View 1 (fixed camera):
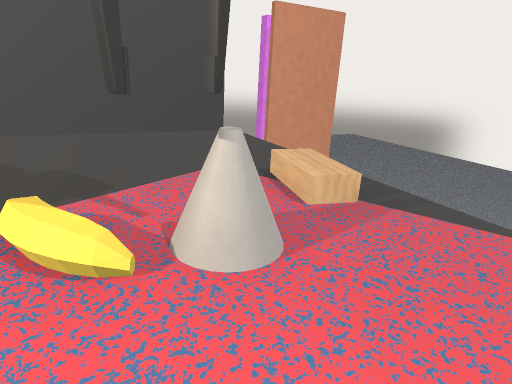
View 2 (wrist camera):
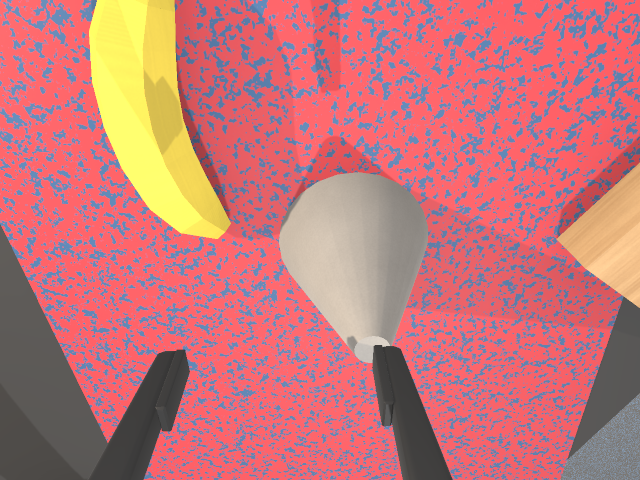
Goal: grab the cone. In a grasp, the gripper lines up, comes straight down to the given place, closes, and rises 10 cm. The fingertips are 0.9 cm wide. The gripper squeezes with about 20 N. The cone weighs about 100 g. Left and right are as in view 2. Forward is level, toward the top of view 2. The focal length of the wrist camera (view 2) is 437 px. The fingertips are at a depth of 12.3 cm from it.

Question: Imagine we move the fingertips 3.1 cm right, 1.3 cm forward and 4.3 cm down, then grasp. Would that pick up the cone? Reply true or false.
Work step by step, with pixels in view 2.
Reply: Open fingertips: (299, 242) and (446, 239)
Their height above the table: 4.7 cm
Way in: clear.
Between the pads: nothing. They close 0.7 cm to the side of it.
Answer: false

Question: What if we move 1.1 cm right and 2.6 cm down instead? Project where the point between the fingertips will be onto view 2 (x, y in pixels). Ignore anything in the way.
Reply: (318, 300)

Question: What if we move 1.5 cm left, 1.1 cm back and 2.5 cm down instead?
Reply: (240, 328)
